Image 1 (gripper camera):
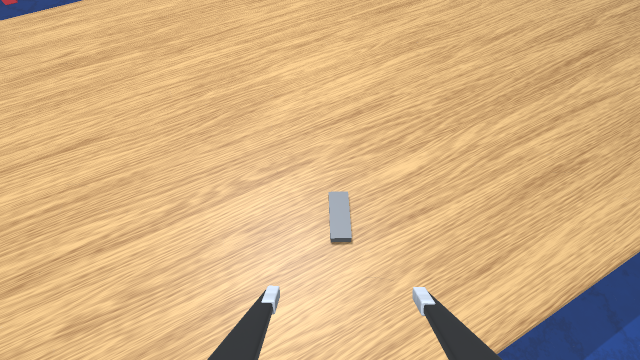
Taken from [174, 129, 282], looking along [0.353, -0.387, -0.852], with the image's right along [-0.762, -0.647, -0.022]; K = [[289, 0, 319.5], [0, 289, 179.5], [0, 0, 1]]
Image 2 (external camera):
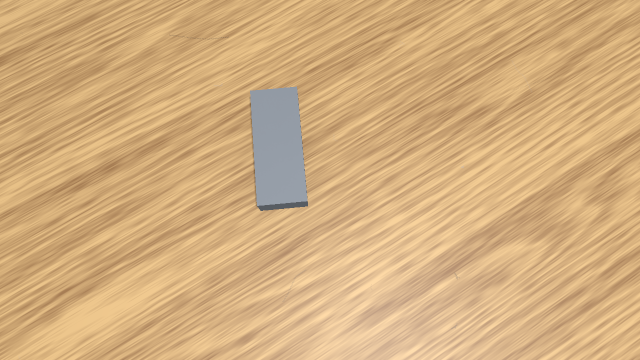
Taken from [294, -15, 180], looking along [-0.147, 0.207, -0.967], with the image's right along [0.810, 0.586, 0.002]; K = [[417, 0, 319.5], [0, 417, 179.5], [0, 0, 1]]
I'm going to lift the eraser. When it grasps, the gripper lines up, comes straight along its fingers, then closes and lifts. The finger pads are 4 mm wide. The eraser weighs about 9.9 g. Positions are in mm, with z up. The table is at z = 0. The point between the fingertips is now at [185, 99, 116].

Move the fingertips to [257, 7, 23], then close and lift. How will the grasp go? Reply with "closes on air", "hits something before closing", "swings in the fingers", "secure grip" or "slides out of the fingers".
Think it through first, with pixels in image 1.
Open fingertips: [305, 190] and [375, 190]
Their height above the table: 23 mm
Way in: clear.
Between the pads: nothing. They close 16 mm to the side of it.
Answer: closes on air
